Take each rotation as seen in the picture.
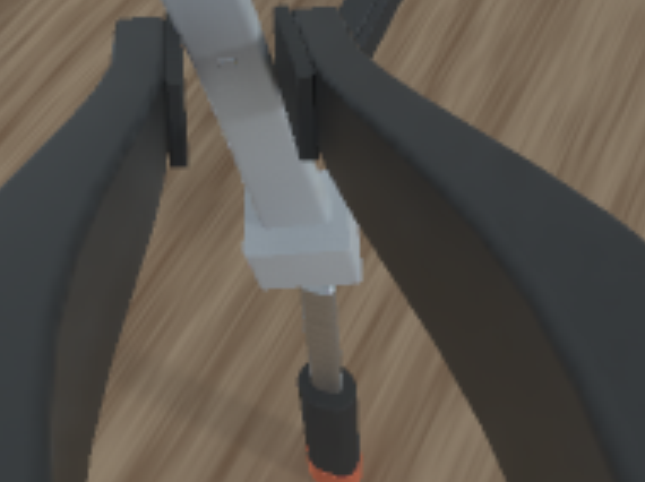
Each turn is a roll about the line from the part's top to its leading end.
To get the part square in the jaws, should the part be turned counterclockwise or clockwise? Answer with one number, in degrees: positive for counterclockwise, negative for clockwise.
7
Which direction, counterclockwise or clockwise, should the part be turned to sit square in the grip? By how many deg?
7 degrees counterclockwise
